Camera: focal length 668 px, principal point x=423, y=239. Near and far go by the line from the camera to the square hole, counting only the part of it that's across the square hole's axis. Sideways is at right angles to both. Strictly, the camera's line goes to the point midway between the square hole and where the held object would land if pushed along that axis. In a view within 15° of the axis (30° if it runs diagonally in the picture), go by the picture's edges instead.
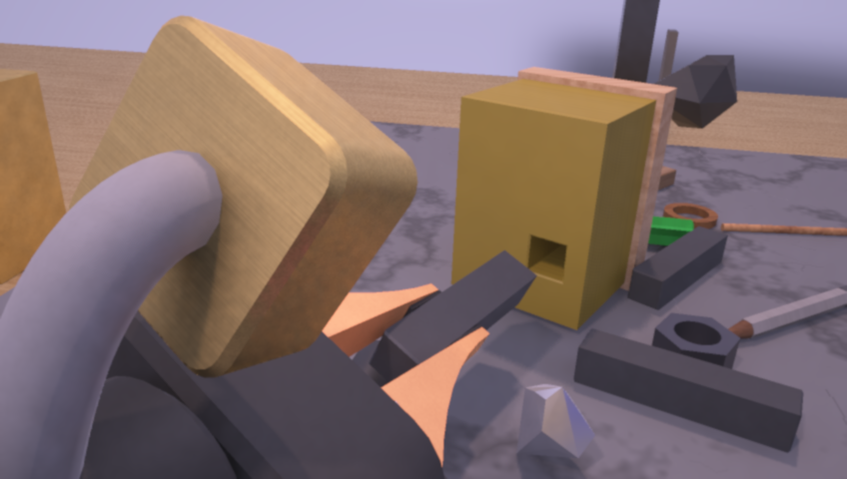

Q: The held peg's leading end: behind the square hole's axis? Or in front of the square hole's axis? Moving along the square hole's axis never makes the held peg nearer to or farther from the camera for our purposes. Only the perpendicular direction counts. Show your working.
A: Leading end at x=512, y=276, square hole at x=545, y=259
Gap along the axis ≈ 27.8 mm
Pushed straight in, it lands at x=547, y=250
Its miss has a component of 6.7 px toward the viewer
Scale that way ≈ 2.15 px/mm
Offset = 6.7 / 2.15 = 3.1 mm
So: In front
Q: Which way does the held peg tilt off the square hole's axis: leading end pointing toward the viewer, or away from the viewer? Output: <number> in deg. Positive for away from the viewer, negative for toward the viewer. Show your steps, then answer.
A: If it were straight, the held peg would be seen about 37° from end-on
It's seen about 36° from end-on
Its tail end leans 37 - 36 = 1° toward the viewer, so its leading end points away from the viewer
So: 1
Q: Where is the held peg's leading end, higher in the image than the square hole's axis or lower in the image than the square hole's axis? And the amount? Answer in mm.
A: 2.1 mm higher
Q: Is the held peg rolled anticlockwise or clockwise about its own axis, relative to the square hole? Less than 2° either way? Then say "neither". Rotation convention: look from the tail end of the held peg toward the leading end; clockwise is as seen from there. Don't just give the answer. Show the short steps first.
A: Across its leading end, its midline runs from x=498, y=265 to x=527, y=288
Matched to the square hole, that would run from x=496, y=271 to x=529, y=282
So it's rolled about 23° clockwise
So: Clockwise
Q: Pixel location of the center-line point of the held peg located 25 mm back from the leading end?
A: x=476, y=303
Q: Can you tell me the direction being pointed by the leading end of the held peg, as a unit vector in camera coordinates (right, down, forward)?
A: [0.58, -0.31, 0.75]
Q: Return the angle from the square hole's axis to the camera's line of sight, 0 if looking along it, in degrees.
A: 34
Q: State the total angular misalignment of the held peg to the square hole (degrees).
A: 1
